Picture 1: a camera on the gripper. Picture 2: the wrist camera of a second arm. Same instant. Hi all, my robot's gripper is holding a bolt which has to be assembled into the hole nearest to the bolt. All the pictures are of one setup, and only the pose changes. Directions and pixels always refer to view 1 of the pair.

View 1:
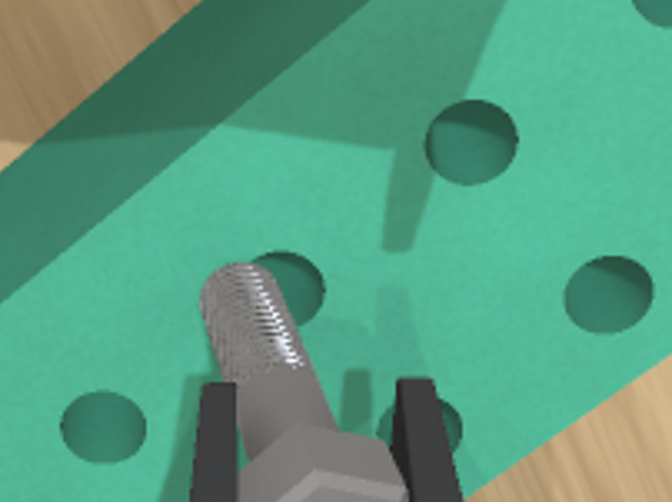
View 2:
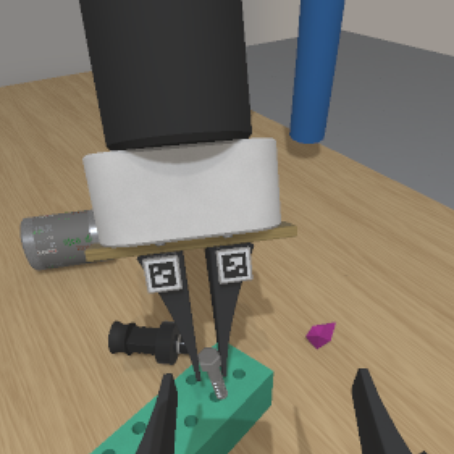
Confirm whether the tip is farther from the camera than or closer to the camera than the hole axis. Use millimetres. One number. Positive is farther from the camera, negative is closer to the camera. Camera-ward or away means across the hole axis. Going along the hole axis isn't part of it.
-0.3
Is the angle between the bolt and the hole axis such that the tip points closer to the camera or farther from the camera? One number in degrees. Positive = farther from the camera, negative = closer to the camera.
1.1
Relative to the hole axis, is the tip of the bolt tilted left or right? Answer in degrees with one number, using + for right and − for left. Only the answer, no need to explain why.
-8.8
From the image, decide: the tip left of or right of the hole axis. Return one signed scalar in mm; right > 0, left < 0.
-4.0
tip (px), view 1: (239, 297)
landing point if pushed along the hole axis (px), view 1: (238, 290)
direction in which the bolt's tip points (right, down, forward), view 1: [-0.15, -0.38, 0.91]

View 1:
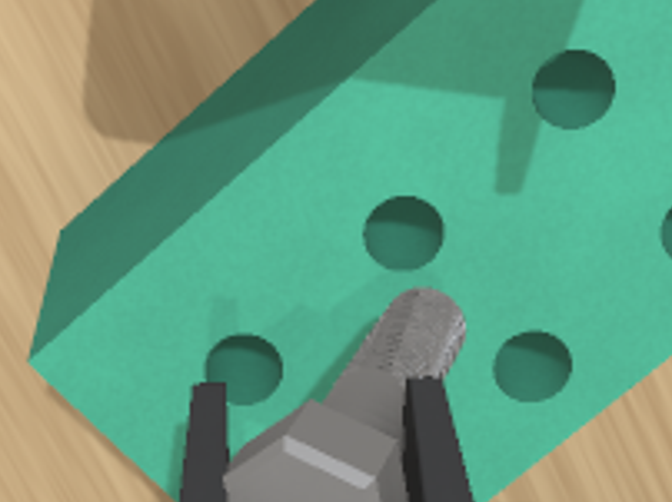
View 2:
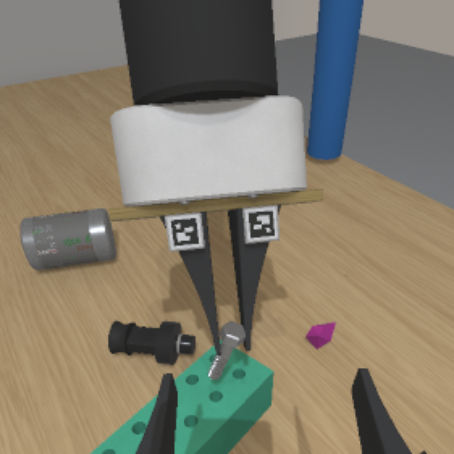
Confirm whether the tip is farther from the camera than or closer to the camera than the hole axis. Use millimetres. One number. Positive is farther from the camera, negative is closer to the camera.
1.3
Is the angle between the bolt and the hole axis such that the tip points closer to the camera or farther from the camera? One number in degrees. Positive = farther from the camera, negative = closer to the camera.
7.5
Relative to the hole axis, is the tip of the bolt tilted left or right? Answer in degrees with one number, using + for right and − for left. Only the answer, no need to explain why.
18.0
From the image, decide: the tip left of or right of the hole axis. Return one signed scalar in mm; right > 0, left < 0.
-0.4
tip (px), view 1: (426, 324)
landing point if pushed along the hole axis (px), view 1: (403, 245)
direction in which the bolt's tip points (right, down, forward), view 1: [0.33, -0.27, 0.90]
